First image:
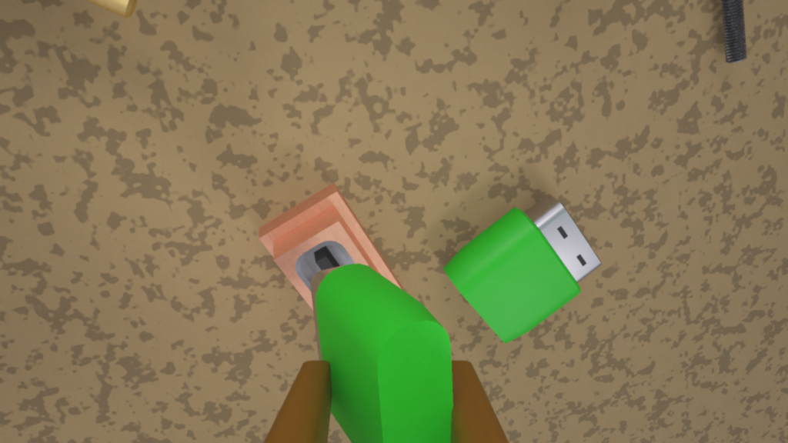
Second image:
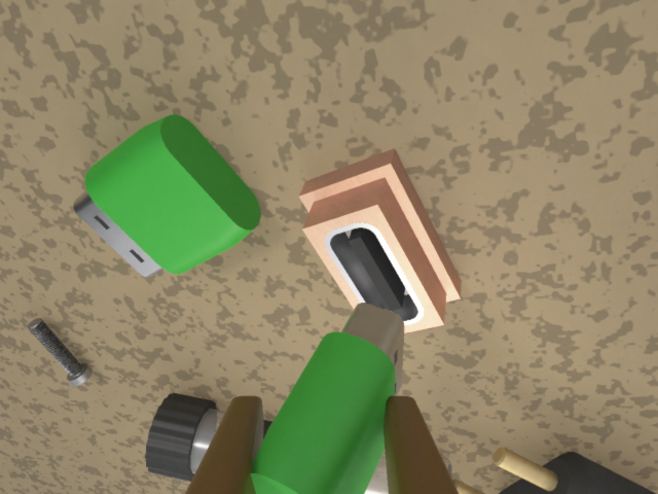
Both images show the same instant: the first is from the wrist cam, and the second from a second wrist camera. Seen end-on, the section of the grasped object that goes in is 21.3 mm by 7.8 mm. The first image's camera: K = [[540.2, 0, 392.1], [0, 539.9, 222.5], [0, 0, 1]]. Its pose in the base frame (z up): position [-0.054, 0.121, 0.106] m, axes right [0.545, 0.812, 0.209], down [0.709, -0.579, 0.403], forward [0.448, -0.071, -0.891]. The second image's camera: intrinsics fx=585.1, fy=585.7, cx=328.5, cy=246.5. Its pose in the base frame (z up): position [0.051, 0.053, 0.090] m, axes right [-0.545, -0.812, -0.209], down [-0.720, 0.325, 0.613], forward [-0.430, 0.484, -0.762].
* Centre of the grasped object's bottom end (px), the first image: (336, 325)
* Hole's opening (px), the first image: (344, 292)
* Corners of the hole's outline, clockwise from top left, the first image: (295, 263), (333, 240), (388, 319), (353, 339)
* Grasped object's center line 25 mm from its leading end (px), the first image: (404, 397)
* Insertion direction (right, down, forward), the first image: [-0.21, -0.40, 0.89]
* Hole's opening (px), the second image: (375, 278)
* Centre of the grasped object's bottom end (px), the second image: (380, 347)
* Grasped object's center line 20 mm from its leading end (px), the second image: (322, 459)
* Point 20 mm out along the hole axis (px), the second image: (355, 366)
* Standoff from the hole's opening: 13.7 mm
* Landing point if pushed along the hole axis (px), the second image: (391, 289)
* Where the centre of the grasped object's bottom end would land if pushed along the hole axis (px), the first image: (328, 285)
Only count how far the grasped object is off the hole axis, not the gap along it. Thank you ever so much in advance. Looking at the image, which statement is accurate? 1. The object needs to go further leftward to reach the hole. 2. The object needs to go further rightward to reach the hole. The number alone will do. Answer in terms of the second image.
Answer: 1
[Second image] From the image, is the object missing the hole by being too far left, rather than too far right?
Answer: No
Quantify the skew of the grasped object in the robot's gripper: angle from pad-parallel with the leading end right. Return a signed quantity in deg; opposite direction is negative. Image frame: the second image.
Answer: 27
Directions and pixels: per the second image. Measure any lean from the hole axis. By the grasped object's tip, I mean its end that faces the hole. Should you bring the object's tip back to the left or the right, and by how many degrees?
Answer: The left, 14°
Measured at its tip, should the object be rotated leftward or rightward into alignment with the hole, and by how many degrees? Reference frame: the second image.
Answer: Leftward, 14°
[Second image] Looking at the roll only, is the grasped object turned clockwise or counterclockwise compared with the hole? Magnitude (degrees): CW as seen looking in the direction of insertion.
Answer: Clockwise, 28 deg
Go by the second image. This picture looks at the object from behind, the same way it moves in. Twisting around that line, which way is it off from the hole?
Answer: Clockwise.
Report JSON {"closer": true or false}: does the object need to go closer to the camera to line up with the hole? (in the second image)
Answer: {"closer": true}
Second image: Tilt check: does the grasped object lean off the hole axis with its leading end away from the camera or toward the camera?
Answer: Toward
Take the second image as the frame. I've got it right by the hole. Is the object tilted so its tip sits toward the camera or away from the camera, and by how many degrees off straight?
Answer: Tip toward the camera, 11°
